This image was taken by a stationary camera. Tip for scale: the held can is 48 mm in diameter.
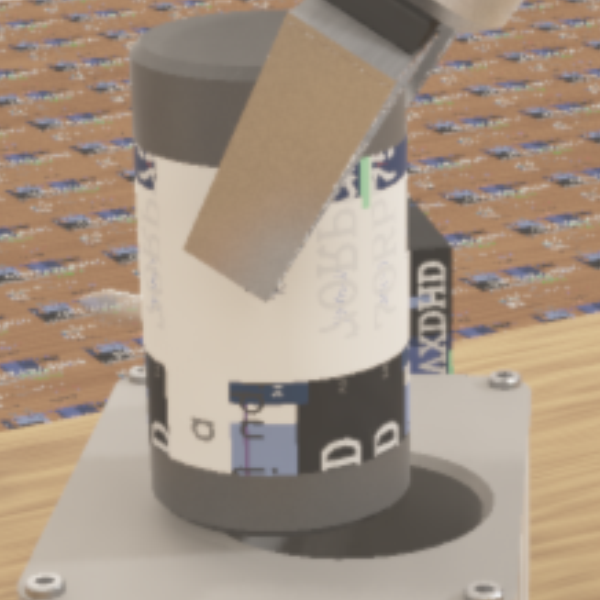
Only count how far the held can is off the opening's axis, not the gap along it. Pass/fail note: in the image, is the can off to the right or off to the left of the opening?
Off to the left
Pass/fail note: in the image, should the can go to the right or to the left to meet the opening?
To the right
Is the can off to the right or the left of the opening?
It's off to the left.
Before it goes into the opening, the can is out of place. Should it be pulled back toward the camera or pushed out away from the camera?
Pulled back
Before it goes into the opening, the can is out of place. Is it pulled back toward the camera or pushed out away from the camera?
Pushed out
